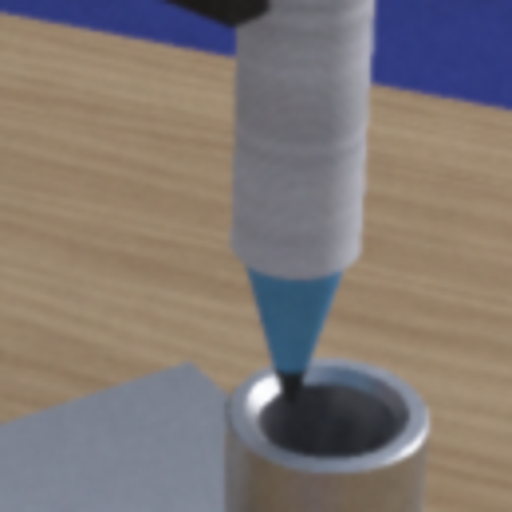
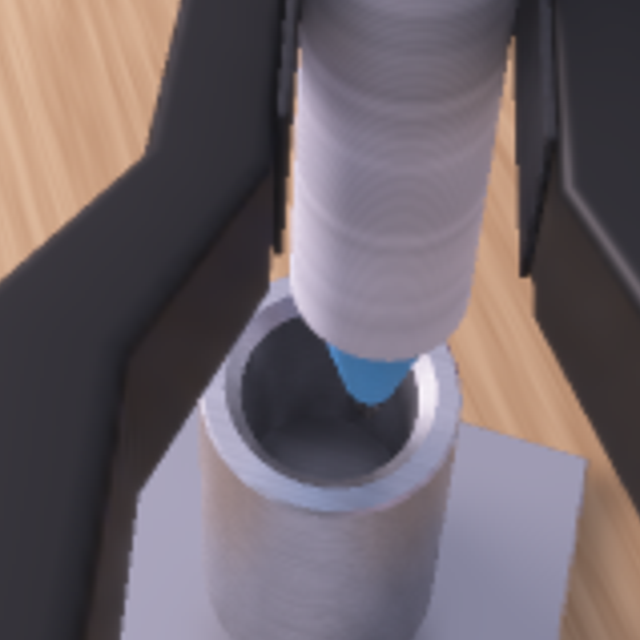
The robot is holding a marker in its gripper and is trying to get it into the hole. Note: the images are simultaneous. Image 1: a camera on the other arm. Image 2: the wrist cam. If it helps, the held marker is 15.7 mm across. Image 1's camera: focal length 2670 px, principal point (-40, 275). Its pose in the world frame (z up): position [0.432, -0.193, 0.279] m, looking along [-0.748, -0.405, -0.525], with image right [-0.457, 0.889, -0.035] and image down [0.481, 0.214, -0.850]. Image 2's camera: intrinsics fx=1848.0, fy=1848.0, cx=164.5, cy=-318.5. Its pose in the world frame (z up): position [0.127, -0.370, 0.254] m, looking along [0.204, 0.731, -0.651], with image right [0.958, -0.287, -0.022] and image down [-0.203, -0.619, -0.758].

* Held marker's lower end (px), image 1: (289, 399)
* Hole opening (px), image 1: (327, 411)
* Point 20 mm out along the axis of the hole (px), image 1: (333, 277)
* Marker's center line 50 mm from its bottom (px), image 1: (303, 48)
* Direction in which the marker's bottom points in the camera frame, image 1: [0.03, 0.85, 0.53]
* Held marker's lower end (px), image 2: (366, 411)
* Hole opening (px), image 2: (330, 385)
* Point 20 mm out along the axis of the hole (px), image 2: (338, 272)
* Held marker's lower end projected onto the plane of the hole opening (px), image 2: (365, 420)
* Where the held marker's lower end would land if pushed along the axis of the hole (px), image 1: (288, 411)
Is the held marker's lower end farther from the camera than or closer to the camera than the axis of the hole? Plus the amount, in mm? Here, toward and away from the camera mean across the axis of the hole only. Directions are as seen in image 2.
Closer, 3 mm
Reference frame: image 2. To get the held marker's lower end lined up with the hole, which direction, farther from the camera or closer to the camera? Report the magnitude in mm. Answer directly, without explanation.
Farther, 3 mm
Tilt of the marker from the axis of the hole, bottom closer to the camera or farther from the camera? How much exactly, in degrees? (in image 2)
0°
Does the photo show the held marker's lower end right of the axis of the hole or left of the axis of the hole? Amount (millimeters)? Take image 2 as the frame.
Right, 4 mm
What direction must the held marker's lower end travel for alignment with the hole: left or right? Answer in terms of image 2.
Left
